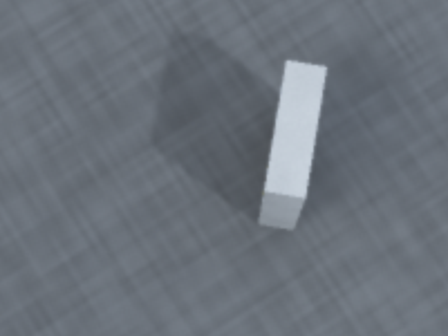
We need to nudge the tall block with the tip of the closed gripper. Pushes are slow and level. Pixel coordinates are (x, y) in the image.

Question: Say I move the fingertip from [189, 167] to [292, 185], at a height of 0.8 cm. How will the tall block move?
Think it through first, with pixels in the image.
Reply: In the image, it goes mostly right.
The center of mass is at [290, 151]. Projected to the push's height, it's at [286, 166].
The push's line passes below the center of mass.
Pushing right, below the center of mass, turns it counterclockwise.
Answer: It slides, and turns counterclockwise by about 40° (seen from above).
